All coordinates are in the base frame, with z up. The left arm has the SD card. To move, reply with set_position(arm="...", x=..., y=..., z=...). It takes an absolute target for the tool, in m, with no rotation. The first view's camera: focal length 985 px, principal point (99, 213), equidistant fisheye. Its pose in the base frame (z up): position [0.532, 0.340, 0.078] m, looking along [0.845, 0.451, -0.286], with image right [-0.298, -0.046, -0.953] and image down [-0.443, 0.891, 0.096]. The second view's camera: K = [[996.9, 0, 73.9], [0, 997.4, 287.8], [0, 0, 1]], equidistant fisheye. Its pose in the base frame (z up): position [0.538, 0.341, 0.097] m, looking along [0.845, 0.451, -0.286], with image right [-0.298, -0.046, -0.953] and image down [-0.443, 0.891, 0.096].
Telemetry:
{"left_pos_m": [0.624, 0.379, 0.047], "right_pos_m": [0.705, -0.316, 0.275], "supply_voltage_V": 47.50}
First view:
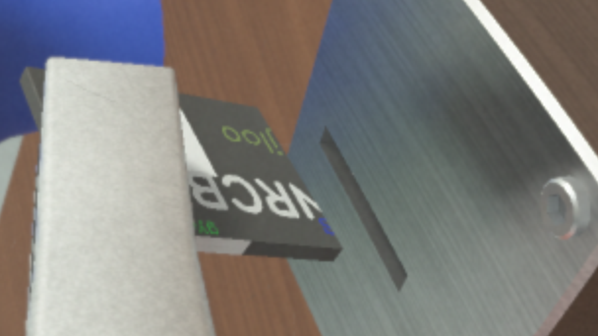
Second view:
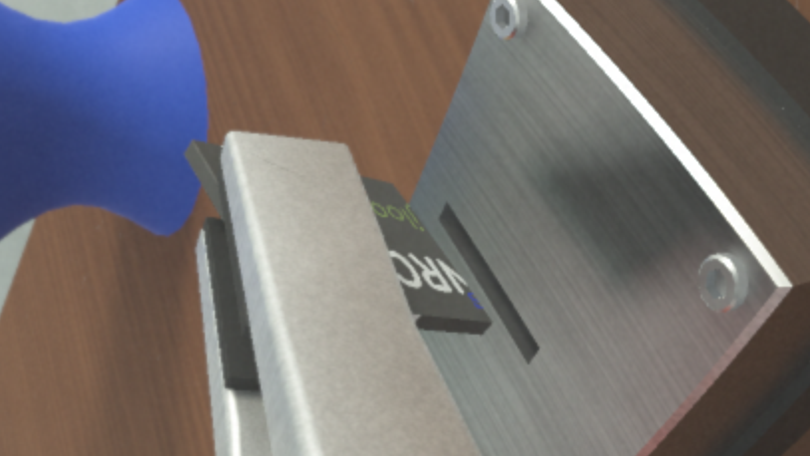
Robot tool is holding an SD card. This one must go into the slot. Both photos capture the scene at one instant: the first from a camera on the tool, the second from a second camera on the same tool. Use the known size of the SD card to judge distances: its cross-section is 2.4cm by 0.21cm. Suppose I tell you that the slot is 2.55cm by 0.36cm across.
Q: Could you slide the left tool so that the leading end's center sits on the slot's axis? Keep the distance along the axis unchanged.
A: set_position(arm="left", x=0.627, y=0.386, z=0.046)

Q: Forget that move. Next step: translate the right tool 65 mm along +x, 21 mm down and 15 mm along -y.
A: set_position(arm="right", x=0.770, y=-0.331, z=0.254)
